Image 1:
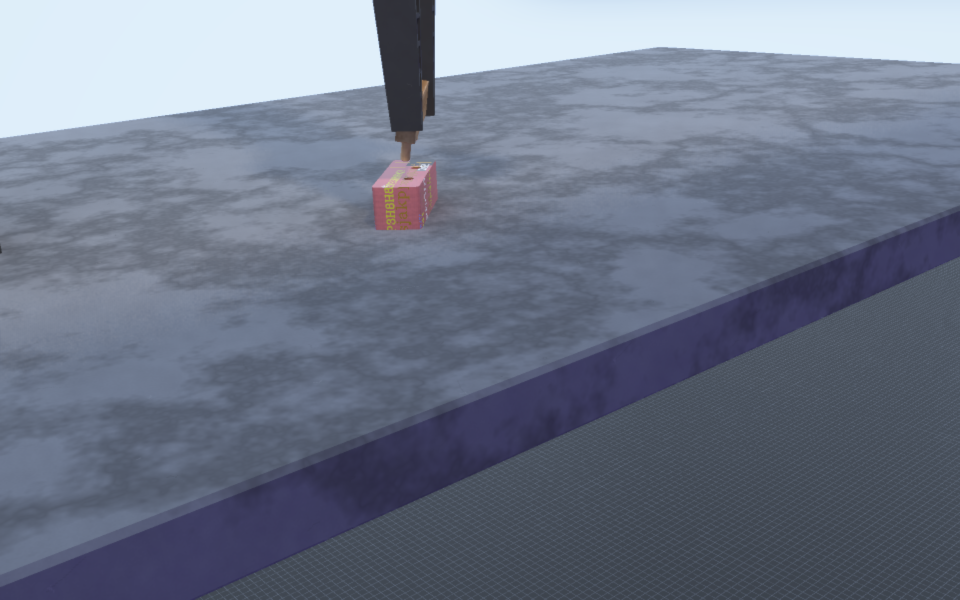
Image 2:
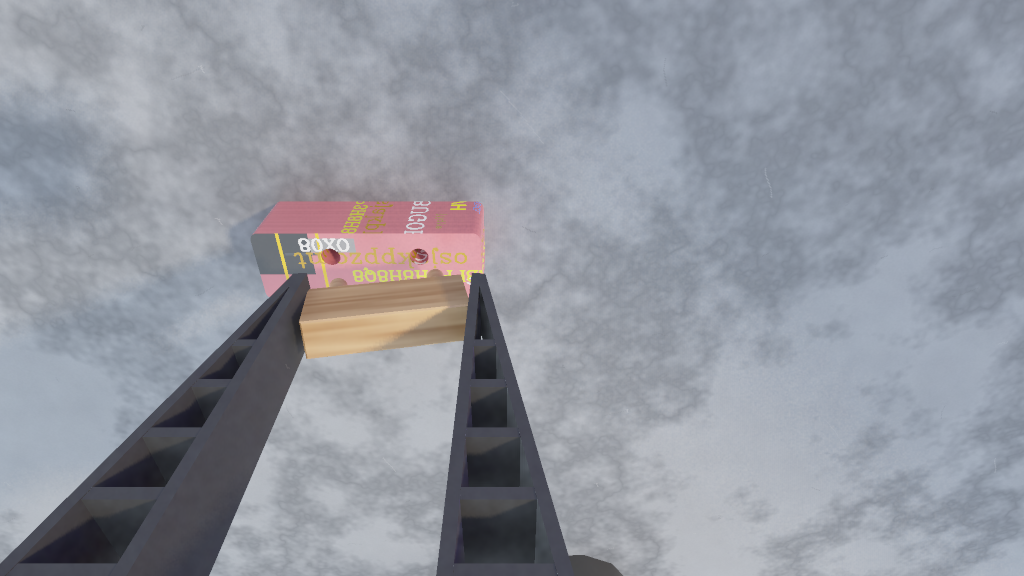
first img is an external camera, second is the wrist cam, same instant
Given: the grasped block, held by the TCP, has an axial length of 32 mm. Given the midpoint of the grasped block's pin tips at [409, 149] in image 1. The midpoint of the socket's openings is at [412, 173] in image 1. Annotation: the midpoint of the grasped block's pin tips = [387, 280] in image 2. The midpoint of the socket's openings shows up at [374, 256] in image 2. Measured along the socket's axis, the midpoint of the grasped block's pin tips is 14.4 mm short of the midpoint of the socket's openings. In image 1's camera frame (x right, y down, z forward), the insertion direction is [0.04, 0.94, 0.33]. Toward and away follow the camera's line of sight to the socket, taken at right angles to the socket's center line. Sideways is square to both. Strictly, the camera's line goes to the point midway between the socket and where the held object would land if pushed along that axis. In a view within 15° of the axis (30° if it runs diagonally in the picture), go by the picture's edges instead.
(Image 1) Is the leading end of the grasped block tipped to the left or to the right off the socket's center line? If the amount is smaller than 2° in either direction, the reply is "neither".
left
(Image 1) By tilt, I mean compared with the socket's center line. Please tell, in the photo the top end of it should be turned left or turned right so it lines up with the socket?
left
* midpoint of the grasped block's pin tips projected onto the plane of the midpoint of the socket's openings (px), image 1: [410, 175]
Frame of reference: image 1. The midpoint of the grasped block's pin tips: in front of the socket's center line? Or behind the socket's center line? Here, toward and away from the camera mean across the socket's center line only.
in front
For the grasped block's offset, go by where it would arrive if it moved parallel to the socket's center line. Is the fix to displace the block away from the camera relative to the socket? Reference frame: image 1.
Yes
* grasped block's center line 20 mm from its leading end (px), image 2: [388, 309]
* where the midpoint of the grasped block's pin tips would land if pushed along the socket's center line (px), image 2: [395, 255]
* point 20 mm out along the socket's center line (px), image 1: [409, 137]
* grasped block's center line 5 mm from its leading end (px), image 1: [409, 141]
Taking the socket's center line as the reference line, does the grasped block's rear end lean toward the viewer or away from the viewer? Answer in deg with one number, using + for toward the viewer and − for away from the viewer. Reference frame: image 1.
13
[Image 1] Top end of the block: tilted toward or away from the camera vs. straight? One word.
toward
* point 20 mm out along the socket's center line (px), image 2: [361, 292]
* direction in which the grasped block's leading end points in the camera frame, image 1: [-0.11, 0.84, 0.53]
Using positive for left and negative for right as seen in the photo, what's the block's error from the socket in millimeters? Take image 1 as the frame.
+0.8 mm
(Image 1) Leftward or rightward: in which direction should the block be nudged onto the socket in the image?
Rightward
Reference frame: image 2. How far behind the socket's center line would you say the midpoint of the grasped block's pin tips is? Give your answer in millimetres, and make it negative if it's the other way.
-2.9
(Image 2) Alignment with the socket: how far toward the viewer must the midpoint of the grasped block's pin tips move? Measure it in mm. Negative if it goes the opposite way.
-2.9
